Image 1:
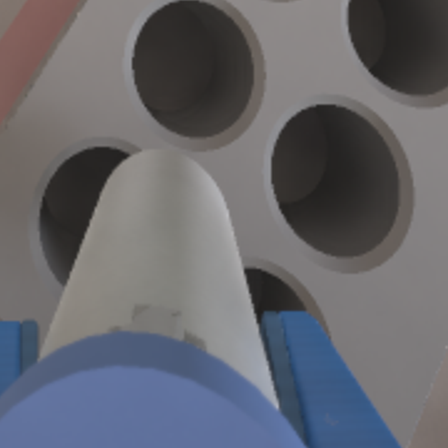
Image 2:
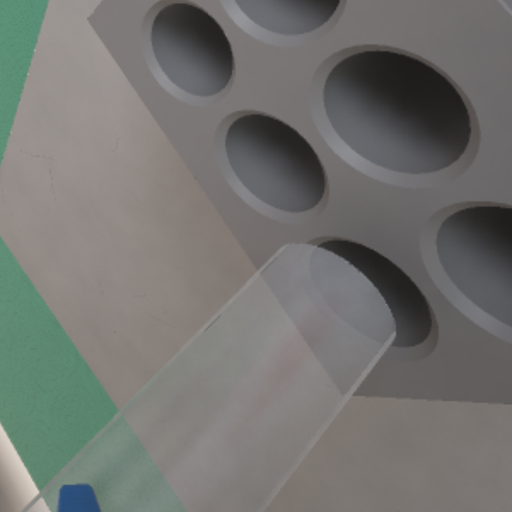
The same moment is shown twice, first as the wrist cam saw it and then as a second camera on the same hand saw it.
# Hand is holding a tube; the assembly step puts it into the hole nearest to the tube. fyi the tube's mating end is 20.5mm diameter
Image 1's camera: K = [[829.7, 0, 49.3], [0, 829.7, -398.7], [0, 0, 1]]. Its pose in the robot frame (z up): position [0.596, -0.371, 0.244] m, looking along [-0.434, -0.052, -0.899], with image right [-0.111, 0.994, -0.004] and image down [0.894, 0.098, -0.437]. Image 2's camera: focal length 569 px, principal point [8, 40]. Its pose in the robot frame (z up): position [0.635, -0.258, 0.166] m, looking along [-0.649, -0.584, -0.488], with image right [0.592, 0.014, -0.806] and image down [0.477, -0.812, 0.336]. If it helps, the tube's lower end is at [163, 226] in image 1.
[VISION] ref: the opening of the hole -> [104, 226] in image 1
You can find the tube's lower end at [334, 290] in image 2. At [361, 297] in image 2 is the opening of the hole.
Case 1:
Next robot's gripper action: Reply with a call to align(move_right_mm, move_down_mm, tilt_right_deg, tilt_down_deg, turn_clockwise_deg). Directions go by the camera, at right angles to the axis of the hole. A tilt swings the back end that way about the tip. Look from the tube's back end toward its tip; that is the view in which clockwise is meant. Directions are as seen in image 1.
align(-8.6, 1.9, 7, 0, 0)
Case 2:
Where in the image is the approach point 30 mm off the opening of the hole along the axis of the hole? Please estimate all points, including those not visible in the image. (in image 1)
[117, 280]
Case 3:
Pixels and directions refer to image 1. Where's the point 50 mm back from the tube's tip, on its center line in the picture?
[157, 346]
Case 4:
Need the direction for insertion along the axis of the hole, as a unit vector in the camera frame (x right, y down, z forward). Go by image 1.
[0.00, 0.44, 0.90]
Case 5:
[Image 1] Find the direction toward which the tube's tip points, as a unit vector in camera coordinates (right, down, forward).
[0.13, 0.43, 0.89]
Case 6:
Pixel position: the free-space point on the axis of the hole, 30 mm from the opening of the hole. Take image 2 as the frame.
[268, 399]
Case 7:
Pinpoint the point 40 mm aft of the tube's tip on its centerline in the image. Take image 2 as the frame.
[183, 463]
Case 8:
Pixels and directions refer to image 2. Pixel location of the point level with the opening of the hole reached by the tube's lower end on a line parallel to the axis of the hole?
[362, 260]
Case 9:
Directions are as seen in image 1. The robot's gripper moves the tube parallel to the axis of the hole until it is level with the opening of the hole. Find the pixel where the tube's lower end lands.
[156, 212]
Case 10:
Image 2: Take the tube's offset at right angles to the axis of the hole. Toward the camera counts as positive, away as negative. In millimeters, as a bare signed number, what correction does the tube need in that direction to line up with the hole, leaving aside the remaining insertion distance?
-8.0
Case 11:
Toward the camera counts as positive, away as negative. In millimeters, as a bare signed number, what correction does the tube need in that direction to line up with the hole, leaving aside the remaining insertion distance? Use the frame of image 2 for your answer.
-8.0
